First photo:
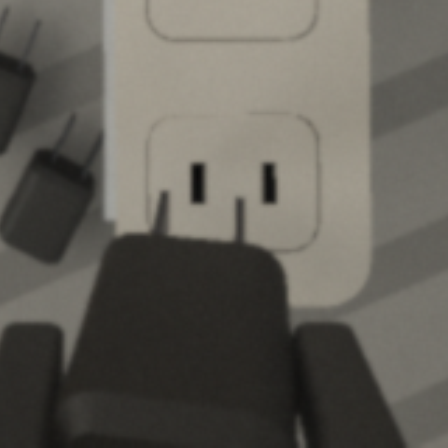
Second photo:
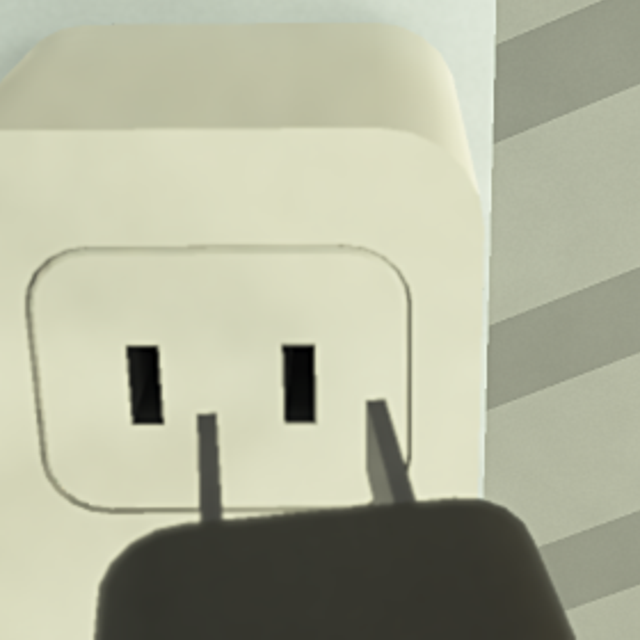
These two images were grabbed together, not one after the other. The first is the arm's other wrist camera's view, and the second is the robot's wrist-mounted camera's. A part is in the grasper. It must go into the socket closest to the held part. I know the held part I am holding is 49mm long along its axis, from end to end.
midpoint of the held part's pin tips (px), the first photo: (202, 210)
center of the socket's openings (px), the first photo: (233, 183)
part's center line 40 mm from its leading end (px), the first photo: (178, 427)
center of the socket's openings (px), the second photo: (222, 384)
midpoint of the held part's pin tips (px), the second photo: (292, 439)
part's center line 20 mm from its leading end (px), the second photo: (322, 628)
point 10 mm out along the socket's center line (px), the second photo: (207, 457)
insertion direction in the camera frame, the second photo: [0.00, -0.31, 0.95]
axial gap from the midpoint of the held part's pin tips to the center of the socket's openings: 7.9 mm
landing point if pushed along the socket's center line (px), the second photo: (298, 384)
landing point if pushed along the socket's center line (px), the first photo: (199, 184)

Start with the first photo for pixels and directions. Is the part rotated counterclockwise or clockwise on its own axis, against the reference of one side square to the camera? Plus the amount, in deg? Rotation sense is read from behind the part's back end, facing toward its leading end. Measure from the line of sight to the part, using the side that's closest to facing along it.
counterclockwise, 6 degrees

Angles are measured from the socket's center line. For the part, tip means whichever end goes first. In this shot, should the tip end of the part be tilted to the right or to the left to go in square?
It should be tilted to the left.

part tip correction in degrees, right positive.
-8

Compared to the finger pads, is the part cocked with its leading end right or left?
right

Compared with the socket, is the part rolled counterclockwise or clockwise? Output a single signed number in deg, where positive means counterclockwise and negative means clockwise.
0

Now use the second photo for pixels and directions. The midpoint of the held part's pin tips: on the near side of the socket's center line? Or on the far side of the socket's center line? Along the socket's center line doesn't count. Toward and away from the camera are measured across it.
near side
